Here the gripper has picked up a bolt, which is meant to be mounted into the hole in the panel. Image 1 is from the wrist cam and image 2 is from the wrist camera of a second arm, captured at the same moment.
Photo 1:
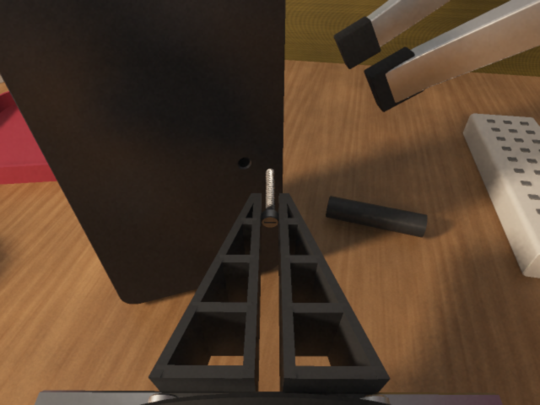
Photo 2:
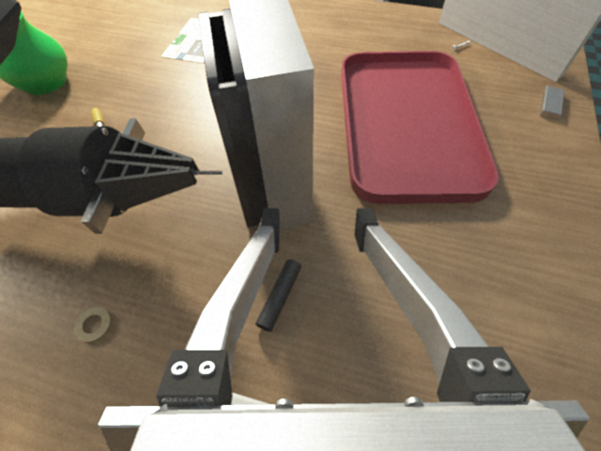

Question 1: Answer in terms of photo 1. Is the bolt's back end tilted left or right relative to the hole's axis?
left
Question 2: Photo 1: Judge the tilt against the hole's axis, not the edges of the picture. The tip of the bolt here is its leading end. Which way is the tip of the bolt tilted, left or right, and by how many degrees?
Right, 18 degrees
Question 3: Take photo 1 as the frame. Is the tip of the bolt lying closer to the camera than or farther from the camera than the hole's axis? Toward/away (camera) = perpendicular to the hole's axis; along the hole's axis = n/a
farther
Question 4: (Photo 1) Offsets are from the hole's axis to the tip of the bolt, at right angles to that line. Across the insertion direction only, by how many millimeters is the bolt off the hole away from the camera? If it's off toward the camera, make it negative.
+3 mm
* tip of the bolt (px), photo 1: (270, 171)
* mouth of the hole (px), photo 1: (244, 163)
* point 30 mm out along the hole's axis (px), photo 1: (267, 217)
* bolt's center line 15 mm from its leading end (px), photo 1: (270, 202)
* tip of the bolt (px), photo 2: (221, 172)
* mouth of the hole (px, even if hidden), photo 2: (230, 161)
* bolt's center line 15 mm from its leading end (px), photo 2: (201, 172)
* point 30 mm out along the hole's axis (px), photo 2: (186, 169)
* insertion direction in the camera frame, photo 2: [0.98, -0.19, 0.09]
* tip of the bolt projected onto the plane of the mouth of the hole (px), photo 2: (231, 170)
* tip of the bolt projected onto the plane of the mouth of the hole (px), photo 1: (265, 161)
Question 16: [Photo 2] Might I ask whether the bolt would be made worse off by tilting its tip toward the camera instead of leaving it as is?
Yes
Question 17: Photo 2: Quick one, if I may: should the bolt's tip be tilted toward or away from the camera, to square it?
Away
